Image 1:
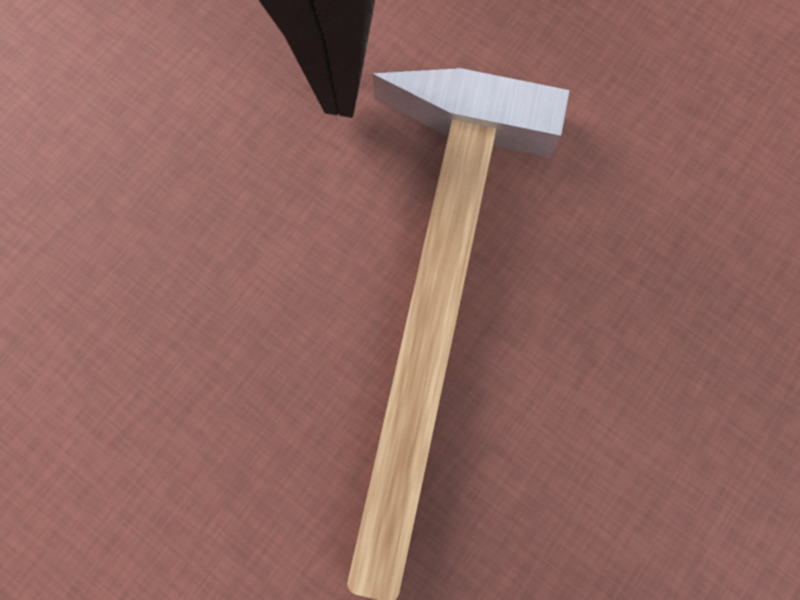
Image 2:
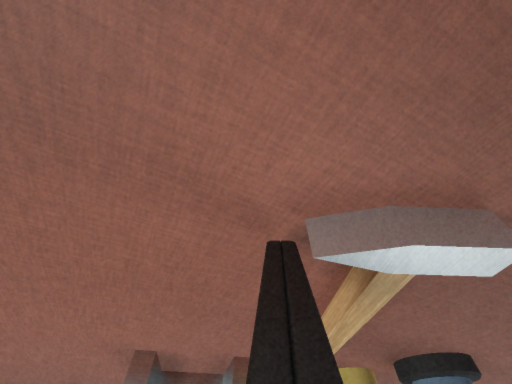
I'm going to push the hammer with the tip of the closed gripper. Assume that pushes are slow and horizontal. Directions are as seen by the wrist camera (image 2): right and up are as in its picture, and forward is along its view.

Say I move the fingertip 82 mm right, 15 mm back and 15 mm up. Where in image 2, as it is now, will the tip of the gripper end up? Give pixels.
(481, 220)

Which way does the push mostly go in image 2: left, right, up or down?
right

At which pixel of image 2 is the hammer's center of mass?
(401, 257)

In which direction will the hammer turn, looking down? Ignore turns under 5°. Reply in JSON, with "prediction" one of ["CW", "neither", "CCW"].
{"prediction": "CW"}

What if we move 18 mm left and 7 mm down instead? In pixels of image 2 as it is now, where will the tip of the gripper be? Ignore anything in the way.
(241, 262)
